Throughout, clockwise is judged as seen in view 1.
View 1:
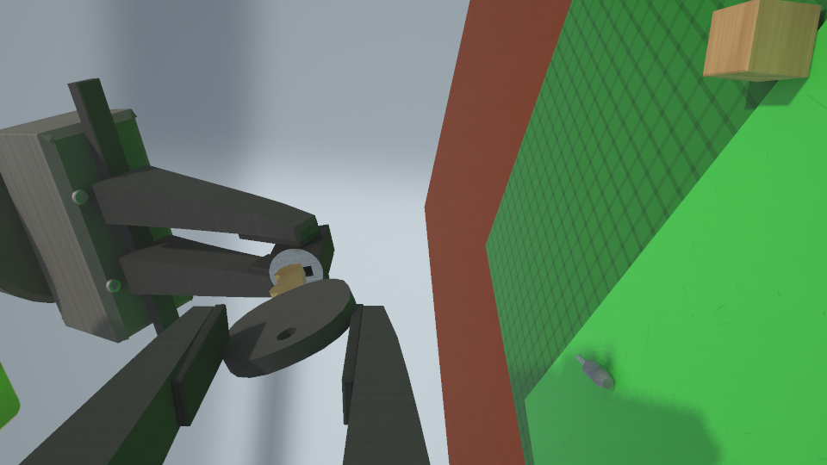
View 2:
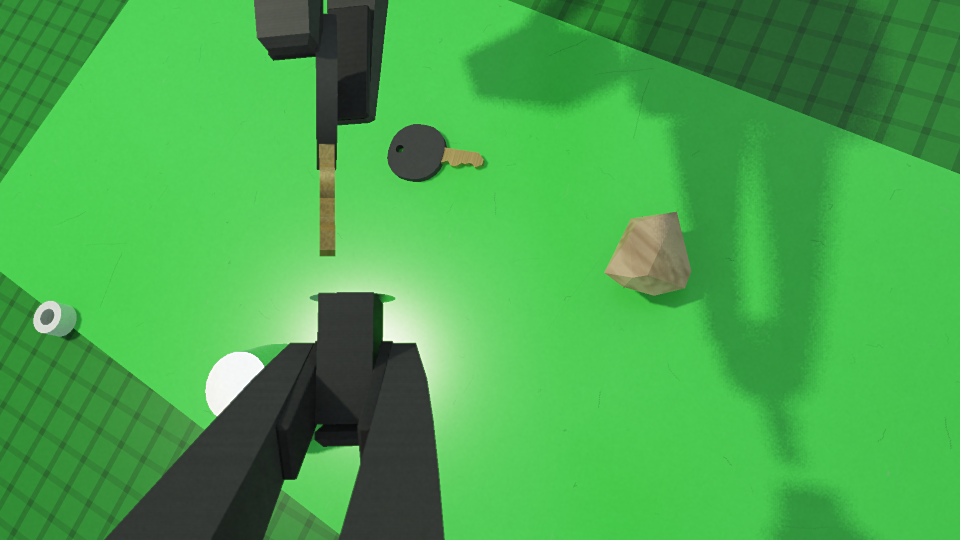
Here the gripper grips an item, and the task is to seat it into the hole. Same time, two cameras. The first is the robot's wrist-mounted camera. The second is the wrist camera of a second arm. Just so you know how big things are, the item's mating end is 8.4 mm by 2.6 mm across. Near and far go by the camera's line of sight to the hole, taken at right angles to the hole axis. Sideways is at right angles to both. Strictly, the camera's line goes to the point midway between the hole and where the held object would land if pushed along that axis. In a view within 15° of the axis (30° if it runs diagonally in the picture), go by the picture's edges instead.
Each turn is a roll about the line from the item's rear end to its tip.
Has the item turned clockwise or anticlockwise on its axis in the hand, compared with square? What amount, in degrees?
Anticlockwise, 22°
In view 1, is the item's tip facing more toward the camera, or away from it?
Away
